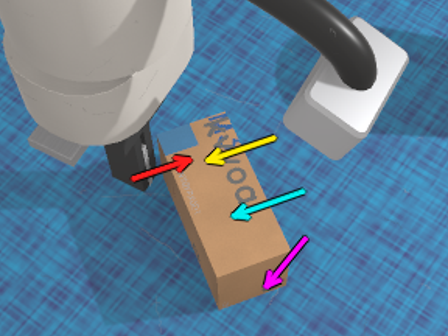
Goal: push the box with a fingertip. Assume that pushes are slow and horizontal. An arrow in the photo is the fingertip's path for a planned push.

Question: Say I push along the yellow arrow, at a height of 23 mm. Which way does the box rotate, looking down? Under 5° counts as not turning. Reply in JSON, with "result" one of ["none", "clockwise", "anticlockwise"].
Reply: {"result": "anticlockwise"}
